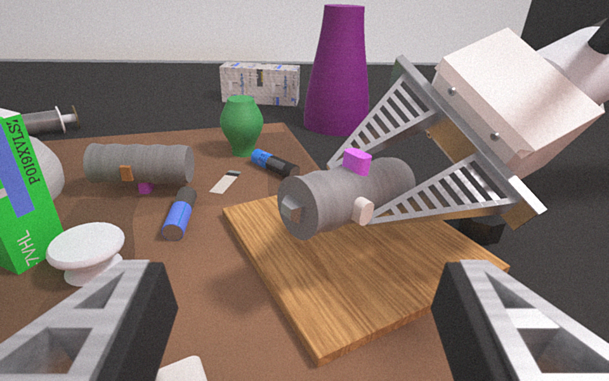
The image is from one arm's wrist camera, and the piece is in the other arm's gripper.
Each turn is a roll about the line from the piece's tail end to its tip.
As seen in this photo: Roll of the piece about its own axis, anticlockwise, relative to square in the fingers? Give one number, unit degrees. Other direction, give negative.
28

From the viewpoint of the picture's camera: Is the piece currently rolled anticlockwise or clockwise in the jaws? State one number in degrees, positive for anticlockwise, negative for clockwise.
28

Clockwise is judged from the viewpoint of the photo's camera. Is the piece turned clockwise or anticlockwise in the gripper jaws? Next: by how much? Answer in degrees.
28° anticlockwise

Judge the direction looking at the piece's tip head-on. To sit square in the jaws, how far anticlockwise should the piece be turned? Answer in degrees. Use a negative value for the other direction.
-28
